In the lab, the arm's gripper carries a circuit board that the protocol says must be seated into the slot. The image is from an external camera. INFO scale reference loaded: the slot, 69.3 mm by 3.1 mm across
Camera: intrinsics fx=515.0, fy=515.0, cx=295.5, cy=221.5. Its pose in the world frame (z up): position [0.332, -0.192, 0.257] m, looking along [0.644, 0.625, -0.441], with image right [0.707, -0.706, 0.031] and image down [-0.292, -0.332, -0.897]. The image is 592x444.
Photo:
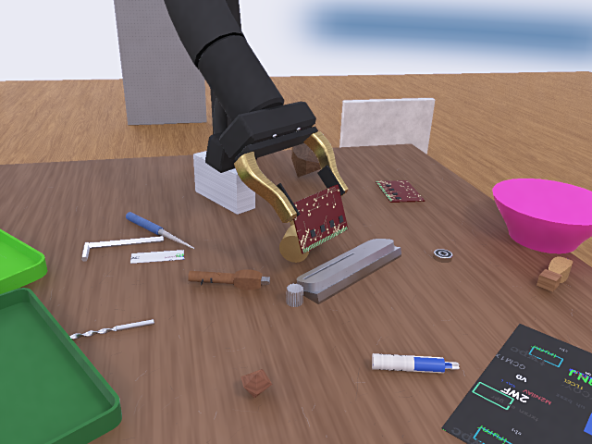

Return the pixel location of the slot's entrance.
(330, 265)

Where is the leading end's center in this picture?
(326, 241)

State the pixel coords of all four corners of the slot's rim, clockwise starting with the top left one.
(303, 278), (352, 252), (355, 253), (305, 279)

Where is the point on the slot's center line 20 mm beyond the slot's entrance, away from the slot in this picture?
(326, 244)

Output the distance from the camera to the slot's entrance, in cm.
48.1 cm

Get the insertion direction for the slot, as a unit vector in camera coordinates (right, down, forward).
[0.18, 0.96, 0.23]

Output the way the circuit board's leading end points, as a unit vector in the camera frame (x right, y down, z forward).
[0.23, 0.95, 0.20]

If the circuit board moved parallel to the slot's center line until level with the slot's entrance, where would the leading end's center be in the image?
(330, 265)

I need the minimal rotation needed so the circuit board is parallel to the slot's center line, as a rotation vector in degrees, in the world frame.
[4, 1, 0]

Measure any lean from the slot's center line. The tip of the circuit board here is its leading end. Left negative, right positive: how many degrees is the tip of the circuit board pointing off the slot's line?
3°

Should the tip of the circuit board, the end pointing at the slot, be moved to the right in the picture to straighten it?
No

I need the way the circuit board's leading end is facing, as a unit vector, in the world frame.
[0.01, -0.36, -0.93]

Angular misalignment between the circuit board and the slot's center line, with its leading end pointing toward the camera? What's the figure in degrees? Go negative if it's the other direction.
2

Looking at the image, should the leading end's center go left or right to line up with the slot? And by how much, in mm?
Left, 0.2 mm

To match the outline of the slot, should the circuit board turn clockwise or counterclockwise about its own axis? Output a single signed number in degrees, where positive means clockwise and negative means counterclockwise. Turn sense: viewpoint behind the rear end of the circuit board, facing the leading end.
4

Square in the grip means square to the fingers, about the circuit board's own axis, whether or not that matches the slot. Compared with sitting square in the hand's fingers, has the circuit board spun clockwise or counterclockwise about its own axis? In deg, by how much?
Clockwise, 3 degrees

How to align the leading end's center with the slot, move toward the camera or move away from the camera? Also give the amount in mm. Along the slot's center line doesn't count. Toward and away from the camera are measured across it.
Can't tell exactly from this view: probably between 11.0 mm toward and 2.0 mm away. A closer look or another angle would help.
